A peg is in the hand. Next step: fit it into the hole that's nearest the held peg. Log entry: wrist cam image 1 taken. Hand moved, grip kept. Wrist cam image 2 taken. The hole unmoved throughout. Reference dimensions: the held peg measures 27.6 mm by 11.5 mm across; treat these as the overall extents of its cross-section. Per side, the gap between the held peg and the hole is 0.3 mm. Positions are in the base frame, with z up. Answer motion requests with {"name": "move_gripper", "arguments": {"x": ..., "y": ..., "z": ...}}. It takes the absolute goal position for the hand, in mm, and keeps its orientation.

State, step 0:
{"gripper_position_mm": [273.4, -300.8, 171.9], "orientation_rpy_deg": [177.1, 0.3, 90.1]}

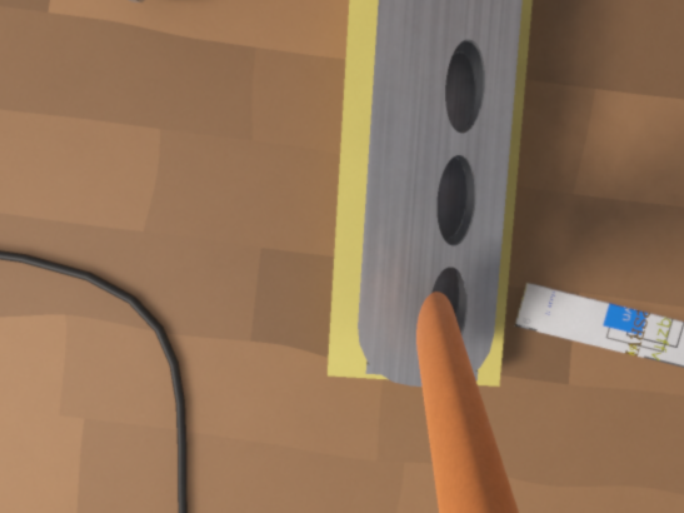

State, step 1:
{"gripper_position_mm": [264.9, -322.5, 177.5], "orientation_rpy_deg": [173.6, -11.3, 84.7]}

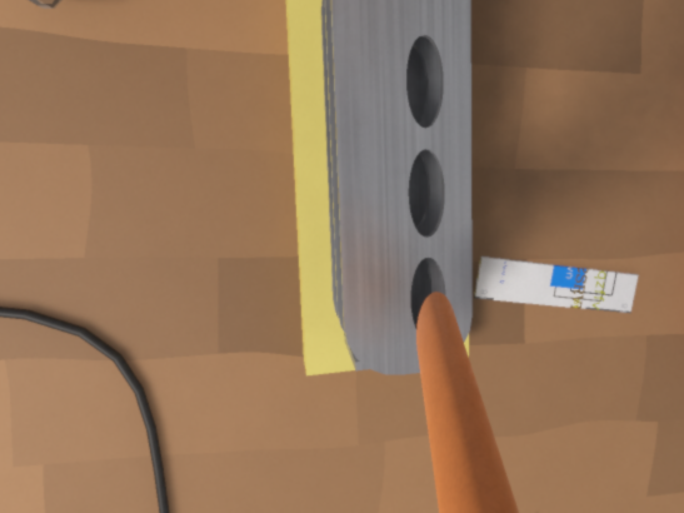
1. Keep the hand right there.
{"name": "move_gripper", "arguments": {"x": 264.9, "y": -322.5, "z": 177.5}}
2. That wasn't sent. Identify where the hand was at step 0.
[273.4, -300.8, 171.9]
